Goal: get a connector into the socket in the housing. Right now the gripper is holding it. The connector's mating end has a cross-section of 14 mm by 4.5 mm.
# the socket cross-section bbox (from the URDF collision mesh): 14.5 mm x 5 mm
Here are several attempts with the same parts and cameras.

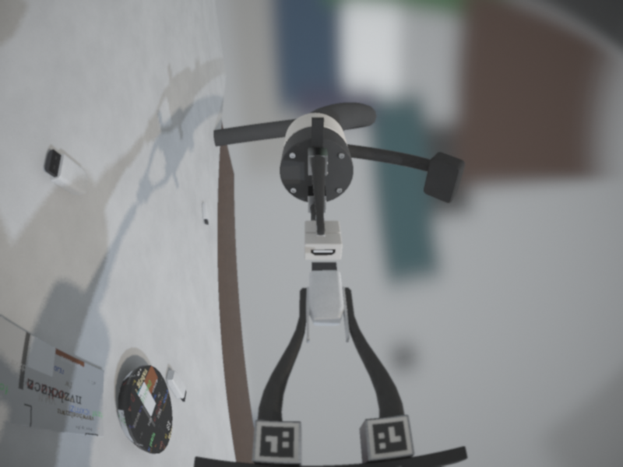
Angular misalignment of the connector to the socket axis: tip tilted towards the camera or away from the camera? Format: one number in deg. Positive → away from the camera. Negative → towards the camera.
0
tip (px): (323, 264)
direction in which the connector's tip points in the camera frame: [-0.01, -0.63, 0.77]
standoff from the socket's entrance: 10 mm

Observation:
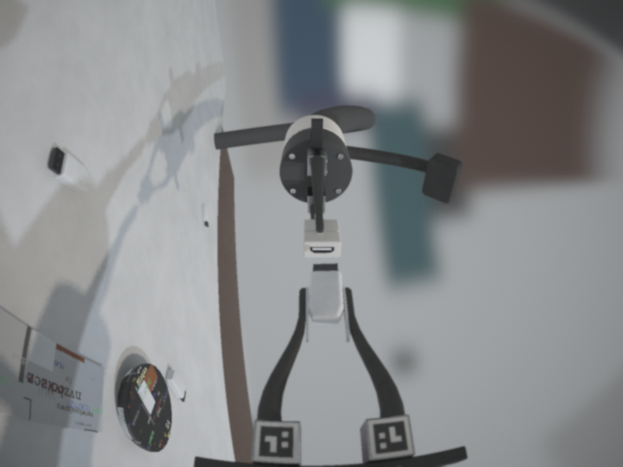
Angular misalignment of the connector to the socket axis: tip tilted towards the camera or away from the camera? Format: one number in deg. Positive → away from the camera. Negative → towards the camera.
3
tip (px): (325, 266)
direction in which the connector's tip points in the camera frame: [0.03, -0.58, 0.82]
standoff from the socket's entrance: 13 mm

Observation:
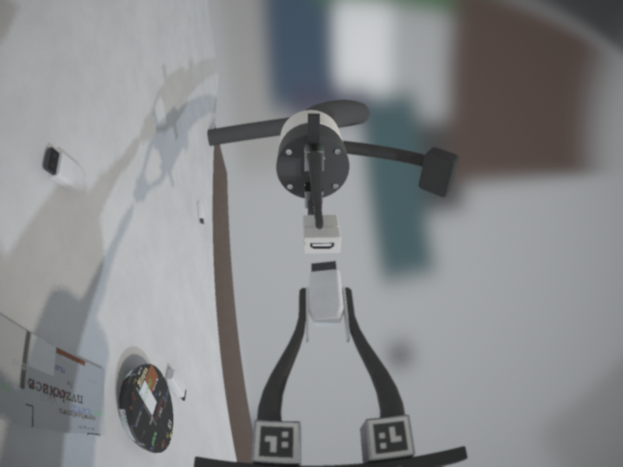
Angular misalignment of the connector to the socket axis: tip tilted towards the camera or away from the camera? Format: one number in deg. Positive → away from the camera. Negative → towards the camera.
0
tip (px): (323, 264)
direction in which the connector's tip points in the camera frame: [-0.01, -0.63, 0.77]
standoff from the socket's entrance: 14 mm

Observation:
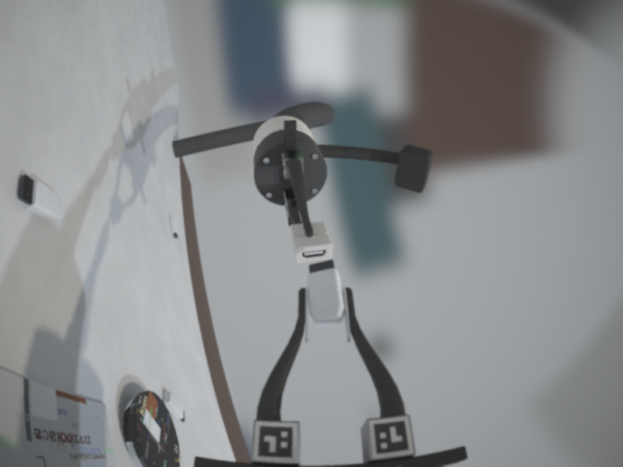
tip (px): (321, 264)
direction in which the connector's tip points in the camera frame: [-0.06, -0.64, 0.76]
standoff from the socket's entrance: 11 mm

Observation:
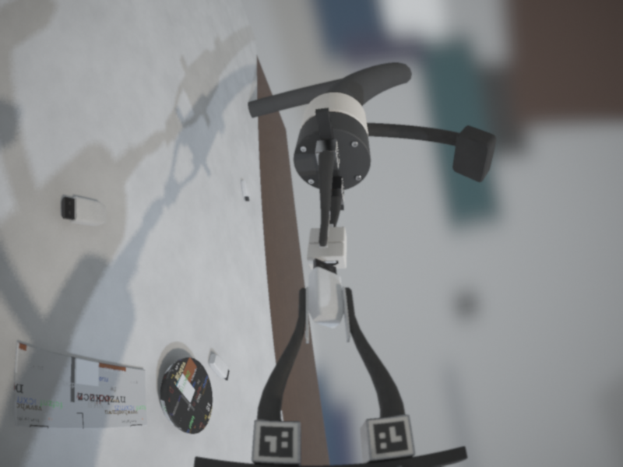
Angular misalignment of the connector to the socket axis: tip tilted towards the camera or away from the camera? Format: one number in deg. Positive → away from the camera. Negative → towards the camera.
10
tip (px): (323, 264)
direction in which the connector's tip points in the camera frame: [-0.01, -0.63, 0.77]
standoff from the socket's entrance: 5 mm

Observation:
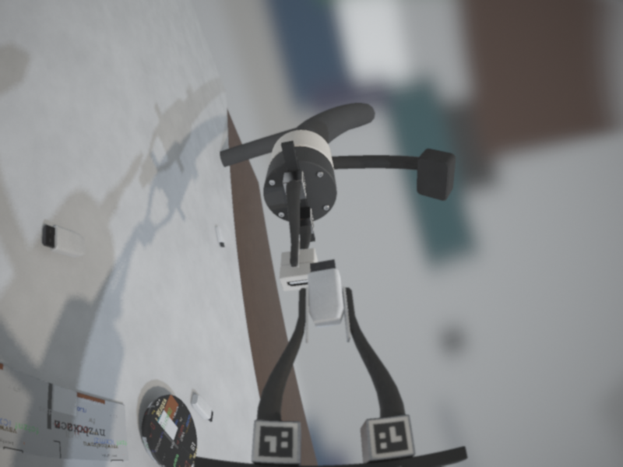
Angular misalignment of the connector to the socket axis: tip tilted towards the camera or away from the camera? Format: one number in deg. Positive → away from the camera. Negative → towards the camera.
-2
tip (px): (322, 263)
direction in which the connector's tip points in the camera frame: [-0.03, -0.67, 0.74]
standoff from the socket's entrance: 0 mm

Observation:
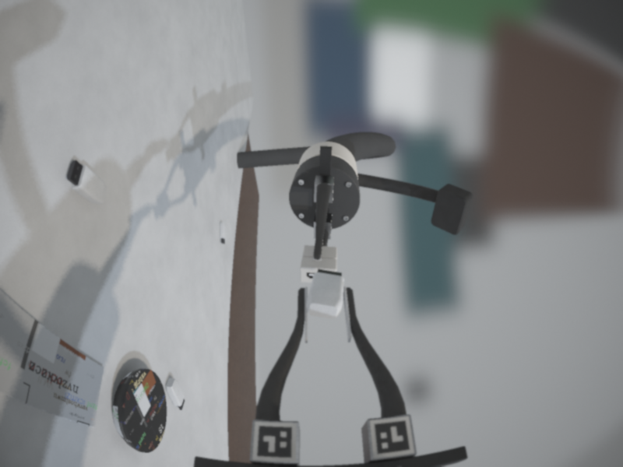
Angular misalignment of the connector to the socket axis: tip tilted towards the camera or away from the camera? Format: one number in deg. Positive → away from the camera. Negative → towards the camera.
15
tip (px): (329, 274)
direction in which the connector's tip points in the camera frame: [0.13, -0.32, 0.94]
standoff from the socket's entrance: 7 mm
